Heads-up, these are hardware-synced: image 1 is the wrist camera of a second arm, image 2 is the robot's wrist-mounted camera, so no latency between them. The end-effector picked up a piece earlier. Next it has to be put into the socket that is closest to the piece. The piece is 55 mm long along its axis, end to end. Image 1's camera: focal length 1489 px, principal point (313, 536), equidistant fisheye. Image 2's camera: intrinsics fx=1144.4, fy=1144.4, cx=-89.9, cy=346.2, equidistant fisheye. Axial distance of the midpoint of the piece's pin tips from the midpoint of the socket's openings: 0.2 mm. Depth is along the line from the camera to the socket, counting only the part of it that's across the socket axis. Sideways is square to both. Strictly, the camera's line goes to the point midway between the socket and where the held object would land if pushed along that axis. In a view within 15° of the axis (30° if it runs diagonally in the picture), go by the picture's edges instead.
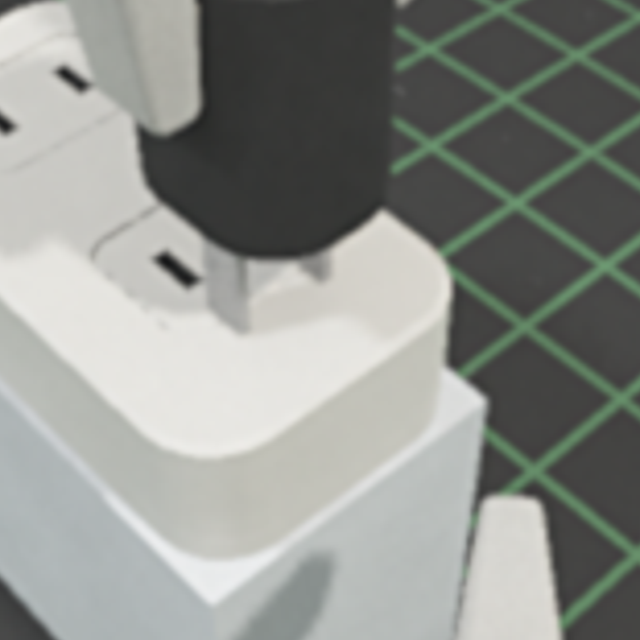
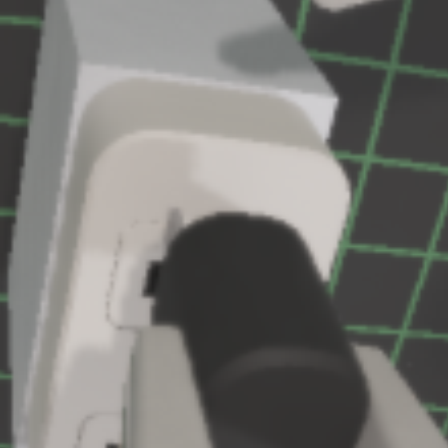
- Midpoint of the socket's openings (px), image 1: (216, 244)
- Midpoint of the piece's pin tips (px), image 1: (269, 295)
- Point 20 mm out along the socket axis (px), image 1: (206, 121)
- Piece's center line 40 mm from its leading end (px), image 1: (258, 25)
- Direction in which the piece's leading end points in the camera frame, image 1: [0.01, 0.56, 0.83]
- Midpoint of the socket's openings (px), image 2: (189, 283)
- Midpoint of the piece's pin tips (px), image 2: (208, 227)
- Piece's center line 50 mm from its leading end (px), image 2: (270, 421)
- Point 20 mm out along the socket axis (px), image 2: (208, 352)
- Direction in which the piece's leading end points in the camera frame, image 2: [0.05, -0.58, 0.81]
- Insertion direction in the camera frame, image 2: [0.05, -0.58, 0.81]
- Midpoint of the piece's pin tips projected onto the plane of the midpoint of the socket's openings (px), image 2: (208, 227)
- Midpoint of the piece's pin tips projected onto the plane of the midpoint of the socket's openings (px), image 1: (269, 295)

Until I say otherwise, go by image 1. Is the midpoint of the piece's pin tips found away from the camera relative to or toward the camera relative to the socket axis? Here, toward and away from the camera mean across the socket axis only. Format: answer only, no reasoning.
Toward

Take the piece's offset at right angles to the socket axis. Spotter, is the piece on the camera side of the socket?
Yes

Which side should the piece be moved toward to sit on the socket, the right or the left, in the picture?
left
